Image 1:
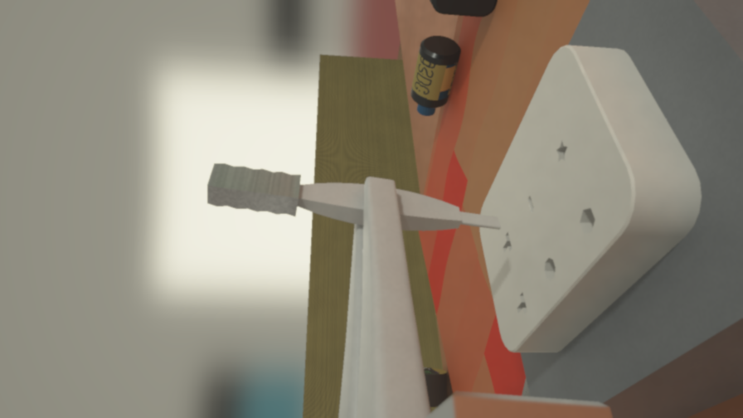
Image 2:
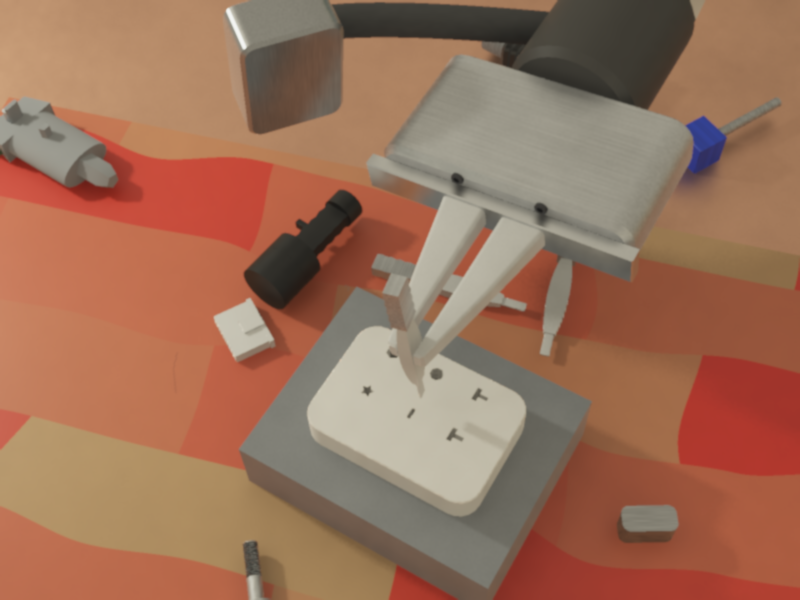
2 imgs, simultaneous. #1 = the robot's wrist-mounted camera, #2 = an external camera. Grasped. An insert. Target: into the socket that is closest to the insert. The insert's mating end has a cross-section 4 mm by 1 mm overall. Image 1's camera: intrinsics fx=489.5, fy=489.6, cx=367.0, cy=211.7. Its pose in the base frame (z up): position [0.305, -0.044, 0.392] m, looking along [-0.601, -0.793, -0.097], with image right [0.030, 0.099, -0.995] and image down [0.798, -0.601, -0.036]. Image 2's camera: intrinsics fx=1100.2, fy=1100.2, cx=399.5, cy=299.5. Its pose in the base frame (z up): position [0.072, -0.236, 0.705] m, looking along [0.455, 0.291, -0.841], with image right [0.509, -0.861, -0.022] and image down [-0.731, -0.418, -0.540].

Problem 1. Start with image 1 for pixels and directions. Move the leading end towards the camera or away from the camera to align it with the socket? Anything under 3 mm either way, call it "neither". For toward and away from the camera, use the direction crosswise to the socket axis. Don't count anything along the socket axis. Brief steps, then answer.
Image 1: leading end at (498, 223), socket at (530, 204)
Image 2: leading end at (422, 393), socket at (411, 413)
Let g be the gap along the axis, d the offset away from image 1's camera, and s the offset downward in image 1
s ≈ 5.1 mm
In image 1 it looks 7.5 mm out along the axis: 0.91 g + 0.41 d - 0.01 s = 7.5
In image 2 it looks 7.0 mm out along the axis: 0.45 g - 0.84 d + 0.31 s = 7.0
Solving: g = 9.0 mm, d = -1.6 mm
Final answer: neither
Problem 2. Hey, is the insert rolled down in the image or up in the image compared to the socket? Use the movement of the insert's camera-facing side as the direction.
up
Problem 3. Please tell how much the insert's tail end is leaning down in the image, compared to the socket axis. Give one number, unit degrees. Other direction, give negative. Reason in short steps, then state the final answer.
Leading end at (498, 223)
50 mm back along its center line: (299, 195)
If it were straight, that would be at (297, 216)
The difference has a component of 20.8 px up in the image
At about 4.21 px/mm, that's 20.8 / 4.21 = 4.9 mm
Its tail end leans asin(4.9 / 50) = 6° that way, so its leading end points down in the image
Final answer: -6
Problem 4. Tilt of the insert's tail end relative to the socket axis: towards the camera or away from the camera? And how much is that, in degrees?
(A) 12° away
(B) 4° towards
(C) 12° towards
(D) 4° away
B
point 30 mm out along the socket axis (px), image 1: (415, 199)
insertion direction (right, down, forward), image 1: [0.99, 0.04, 0.10]
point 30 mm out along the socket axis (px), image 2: (410, 374)
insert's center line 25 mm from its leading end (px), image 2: (413, 358)
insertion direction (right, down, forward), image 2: [0.02, 0.54, 0.84]
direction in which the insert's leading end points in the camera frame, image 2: [0.14, 0.56, 0.82]
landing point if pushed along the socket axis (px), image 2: (422, 405)
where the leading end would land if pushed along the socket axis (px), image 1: (532, 224)
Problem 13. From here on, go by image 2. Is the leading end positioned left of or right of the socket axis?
right
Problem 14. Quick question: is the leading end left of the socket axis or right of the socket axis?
right
